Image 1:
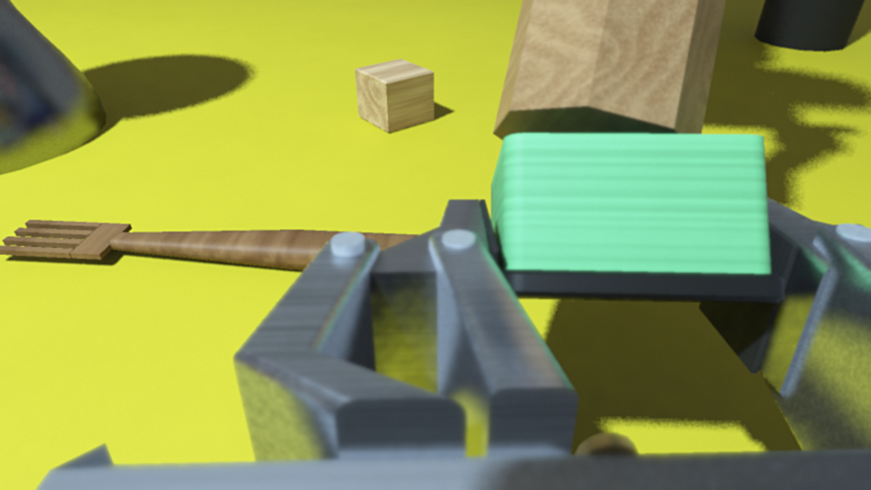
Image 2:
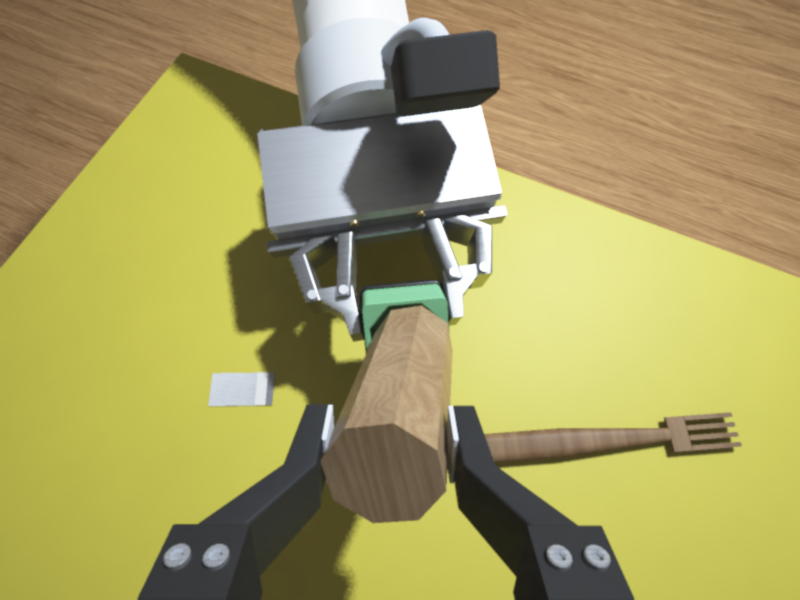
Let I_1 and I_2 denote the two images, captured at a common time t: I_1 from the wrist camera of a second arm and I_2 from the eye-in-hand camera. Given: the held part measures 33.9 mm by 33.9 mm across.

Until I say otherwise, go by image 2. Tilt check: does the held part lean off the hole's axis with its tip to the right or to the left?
right
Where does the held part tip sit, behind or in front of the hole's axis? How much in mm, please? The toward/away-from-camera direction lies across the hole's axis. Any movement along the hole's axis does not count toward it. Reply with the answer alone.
0 mm
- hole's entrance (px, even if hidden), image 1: (602, 166)
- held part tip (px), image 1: (588, 145)
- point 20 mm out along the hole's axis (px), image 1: (600, 63)
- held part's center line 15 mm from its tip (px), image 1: (604, 69)
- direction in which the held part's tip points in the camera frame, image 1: [-0.22, 0.97, -0.10]
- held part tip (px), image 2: (413, 341)
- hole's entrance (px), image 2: (407, 340)
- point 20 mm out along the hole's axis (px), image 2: (411, 359)
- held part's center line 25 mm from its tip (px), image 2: (407, 368)
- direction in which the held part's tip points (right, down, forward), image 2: [0.13, -0.35, 0.93]
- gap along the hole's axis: 4 mm
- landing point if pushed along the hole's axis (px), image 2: (412, 338)
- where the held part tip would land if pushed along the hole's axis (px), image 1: (589, 165)
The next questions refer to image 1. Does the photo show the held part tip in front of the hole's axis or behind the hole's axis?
in front
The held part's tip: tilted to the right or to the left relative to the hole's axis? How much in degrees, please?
11 deg left
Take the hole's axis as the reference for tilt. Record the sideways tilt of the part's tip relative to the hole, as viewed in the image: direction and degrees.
Left, 11°
